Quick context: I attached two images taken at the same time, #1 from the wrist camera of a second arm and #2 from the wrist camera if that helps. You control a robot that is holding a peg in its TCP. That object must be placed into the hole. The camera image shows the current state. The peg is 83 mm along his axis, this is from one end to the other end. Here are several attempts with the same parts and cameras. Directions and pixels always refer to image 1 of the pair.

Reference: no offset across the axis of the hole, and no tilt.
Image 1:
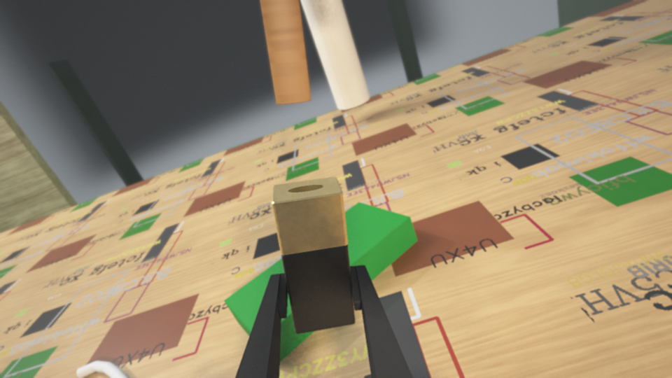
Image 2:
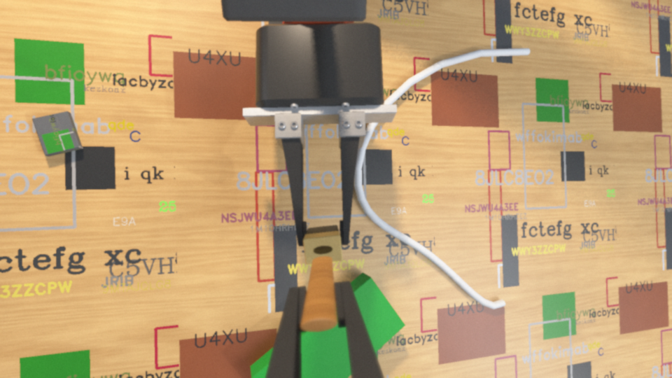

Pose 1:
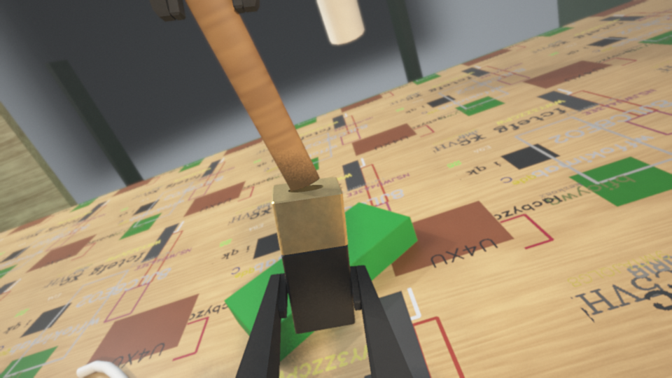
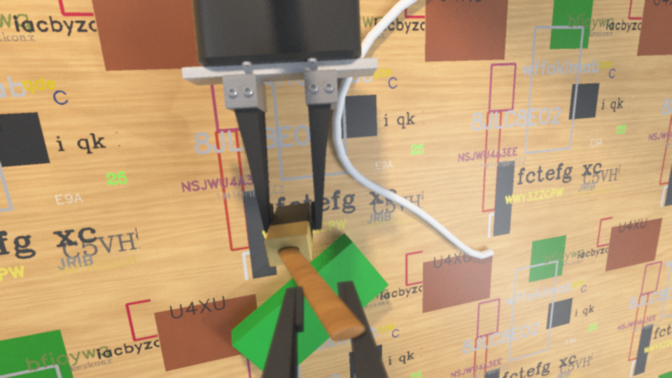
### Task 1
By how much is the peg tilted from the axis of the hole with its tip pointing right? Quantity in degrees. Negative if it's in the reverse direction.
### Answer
17
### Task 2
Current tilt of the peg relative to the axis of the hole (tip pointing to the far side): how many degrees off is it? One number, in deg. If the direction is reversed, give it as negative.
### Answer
7
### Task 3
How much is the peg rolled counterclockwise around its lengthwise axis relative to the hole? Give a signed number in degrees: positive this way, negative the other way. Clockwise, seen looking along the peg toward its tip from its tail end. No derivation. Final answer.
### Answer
-2
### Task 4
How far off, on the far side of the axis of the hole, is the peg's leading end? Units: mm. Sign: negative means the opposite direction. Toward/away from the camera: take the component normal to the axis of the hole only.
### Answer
-0.4

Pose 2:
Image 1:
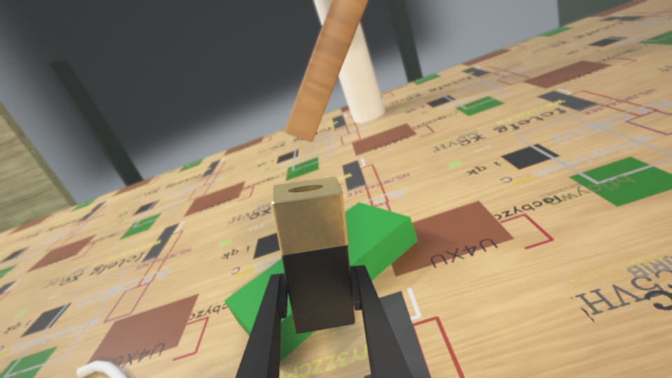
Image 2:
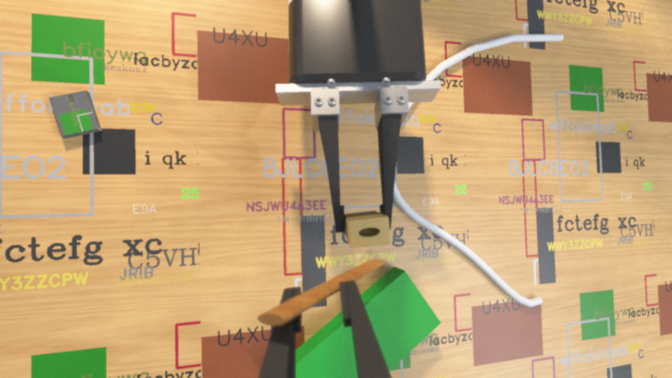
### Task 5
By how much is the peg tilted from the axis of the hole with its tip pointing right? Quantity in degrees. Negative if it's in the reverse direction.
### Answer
-28
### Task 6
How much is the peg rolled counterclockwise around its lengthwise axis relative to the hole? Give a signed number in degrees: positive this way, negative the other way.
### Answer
0
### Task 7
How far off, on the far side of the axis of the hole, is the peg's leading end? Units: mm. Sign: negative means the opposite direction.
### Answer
13.2

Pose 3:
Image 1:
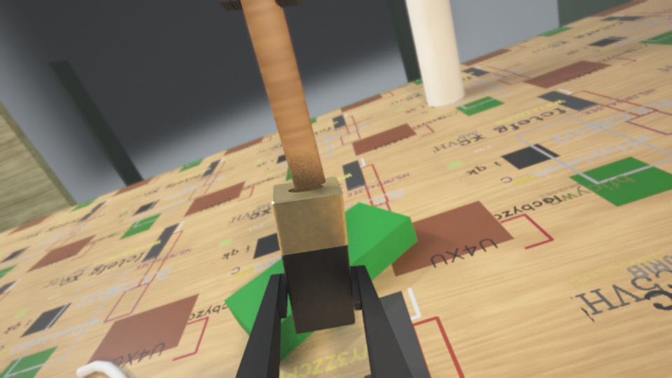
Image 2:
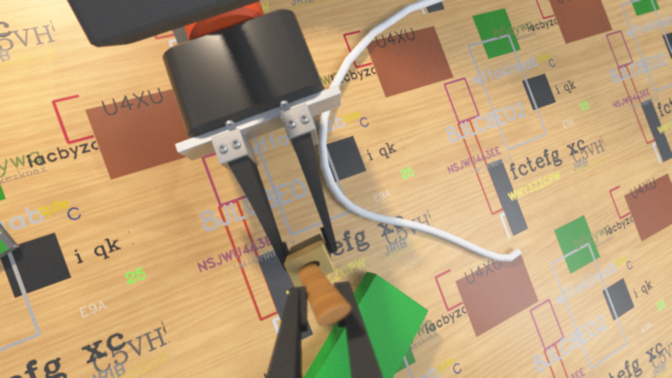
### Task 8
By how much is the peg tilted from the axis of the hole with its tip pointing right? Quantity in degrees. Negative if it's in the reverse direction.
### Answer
7
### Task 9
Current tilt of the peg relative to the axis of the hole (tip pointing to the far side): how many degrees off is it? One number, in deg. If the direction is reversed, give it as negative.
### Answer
1
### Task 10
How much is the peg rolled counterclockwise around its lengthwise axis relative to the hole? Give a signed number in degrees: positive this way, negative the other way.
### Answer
-1

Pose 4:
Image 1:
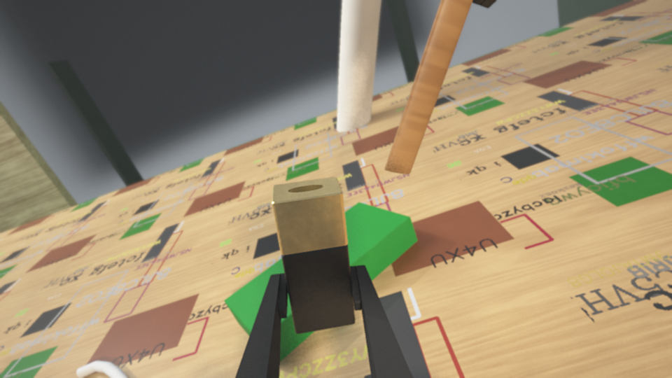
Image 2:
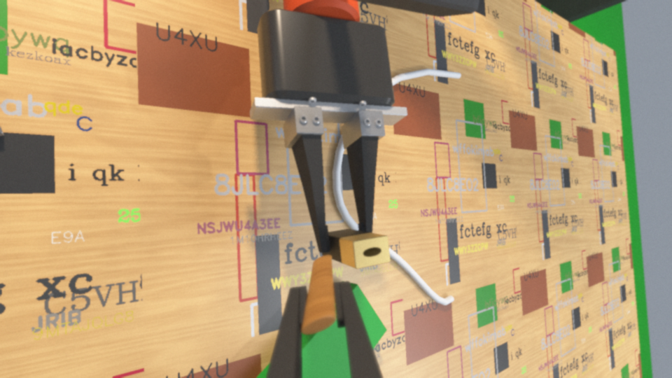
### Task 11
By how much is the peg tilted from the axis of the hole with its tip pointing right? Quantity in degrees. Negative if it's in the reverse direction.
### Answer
-21
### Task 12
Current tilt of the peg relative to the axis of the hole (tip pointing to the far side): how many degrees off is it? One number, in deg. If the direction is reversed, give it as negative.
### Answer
-4
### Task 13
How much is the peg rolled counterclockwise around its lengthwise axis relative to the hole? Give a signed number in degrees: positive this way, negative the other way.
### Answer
17
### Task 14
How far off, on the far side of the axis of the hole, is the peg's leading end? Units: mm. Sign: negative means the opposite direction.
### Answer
2.9

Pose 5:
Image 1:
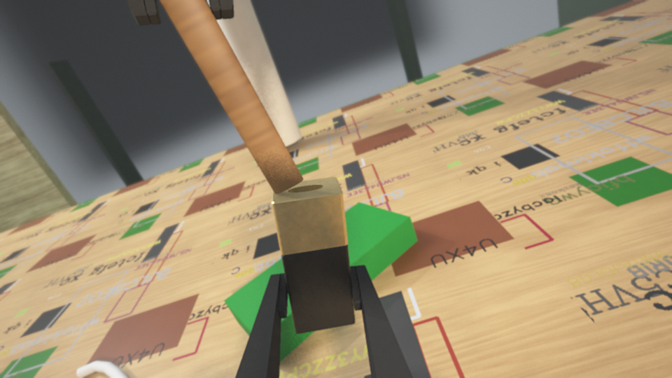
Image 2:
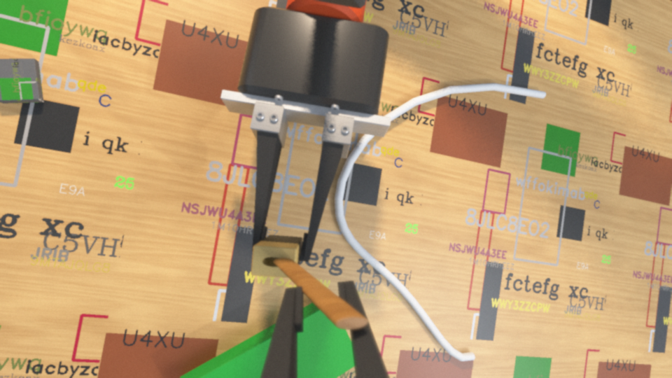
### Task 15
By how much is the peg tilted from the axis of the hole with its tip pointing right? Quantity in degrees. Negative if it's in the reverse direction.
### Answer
20
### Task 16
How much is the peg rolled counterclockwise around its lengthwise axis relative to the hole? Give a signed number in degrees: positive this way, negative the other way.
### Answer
1
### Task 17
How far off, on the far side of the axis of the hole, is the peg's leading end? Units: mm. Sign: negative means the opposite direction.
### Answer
-0.9
